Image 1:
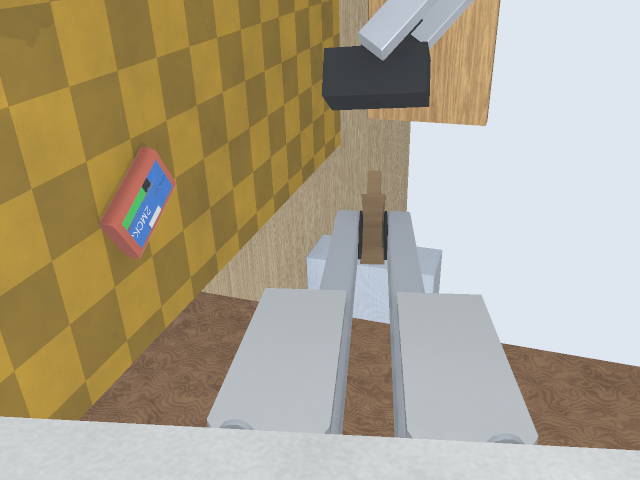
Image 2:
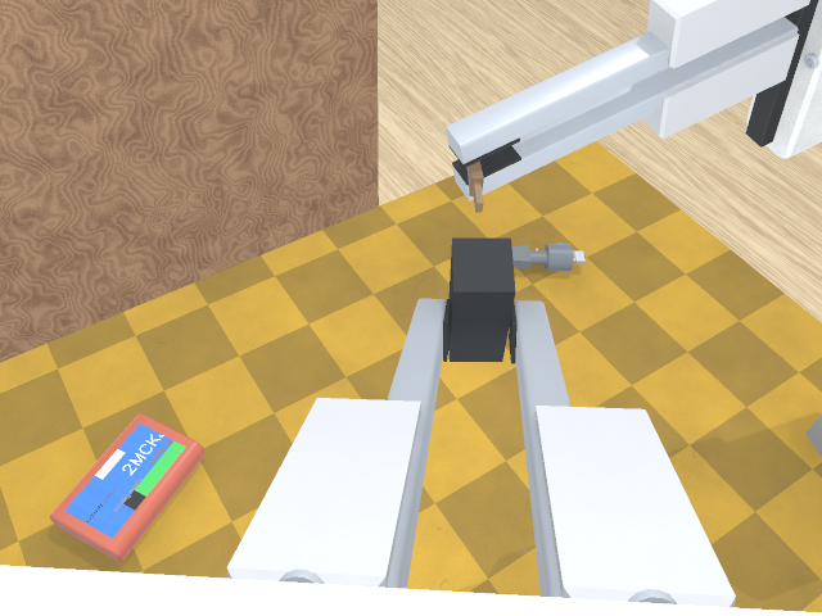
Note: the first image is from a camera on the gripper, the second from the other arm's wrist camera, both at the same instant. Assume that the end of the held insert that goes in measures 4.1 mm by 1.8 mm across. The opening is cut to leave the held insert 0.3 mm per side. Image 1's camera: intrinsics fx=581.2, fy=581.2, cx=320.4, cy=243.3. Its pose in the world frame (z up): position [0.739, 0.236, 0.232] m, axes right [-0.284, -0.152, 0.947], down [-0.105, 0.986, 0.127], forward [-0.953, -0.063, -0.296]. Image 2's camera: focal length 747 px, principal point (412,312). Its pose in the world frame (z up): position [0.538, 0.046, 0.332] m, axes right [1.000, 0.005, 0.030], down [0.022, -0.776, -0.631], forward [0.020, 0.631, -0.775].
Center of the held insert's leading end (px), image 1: (374,170)
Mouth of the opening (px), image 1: (373,103)
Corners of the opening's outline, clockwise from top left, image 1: (365,102), (380,102), (381,104), (367,105)
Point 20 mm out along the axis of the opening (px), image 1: (371,163)
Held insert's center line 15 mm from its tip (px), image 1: (373,217)
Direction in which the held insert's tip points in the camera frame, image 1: [0.03, -1.00, 0.03]
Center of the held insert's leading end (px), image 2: (479,208)
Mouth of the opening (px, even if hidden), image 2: (471,279)
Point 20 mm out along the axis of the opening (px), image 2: (468,220)
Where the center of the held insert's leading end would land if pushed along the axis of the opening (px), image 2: (483,275)
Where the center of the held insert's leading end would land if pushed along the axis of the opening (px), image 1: (377,100)
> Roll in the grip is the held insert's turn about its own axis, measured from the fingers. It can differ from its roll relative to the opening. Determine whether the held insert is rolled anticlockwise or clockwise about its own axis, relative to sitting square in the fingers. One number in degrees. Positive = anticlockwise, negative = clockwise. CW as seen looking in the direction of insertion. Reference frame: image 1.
11
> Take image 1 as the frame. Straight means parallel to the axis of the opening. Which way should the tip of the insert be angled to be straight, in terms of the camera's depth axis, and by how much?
Away from the camera, 4°
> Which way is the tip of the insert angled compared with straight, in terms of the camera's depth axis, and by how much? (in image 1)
Toward the camera, 4°
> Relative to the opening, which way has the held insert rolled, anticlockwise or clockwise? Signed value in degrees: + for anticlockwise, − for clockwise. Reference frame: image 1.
2
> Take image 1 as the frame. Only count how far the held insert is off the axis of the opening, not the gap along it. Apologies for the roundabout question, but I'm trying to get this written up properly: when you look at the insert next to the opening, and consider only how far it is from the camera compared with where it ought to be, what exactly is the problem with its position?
It's too close to the camera
